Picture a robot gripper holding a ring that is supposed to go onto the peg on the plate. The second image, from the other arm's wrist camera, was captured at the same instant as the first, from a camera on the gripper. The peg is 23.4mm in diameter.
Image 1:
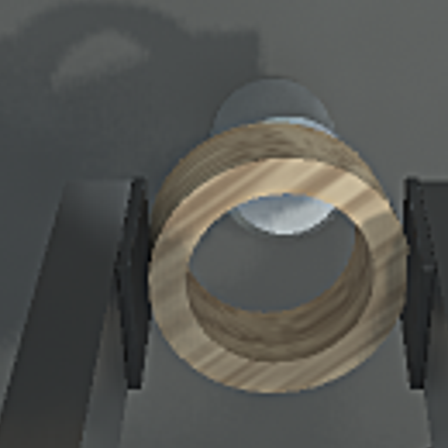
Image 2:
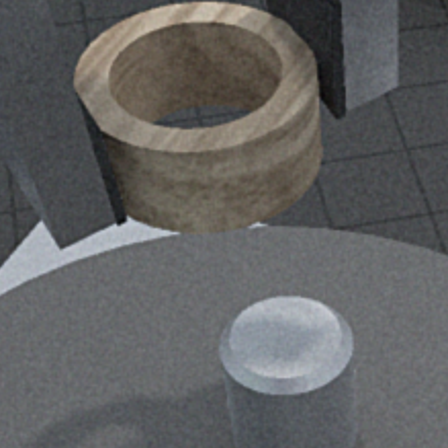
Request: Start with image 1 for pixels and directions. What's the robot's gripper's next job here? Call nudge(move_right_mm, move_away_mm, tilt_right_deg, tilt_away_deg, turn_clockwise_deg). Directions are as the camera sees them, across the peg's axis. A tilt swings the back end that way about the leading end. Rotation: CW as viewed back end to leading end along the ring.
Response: nudge(4.9, 8.0, 0, 0, 0)
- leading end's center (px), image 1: (269, 235)
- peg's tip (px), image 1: (287, 183)
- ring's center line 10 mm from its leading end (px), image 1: (277, 266)
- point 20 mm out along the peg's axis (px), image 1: (301, 229)
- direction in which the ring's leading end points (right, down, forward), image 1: [-0.11, -0.24, 0.96]
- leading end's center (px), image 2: (208, 157)
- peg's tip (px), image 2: (285, 336)
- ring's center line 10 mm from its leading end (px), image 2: (199, 100)
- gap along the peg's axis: 36 mm
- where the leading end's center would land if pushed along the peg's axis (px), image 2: (233, 327)
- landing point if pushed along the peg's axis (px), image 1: (248, 150)
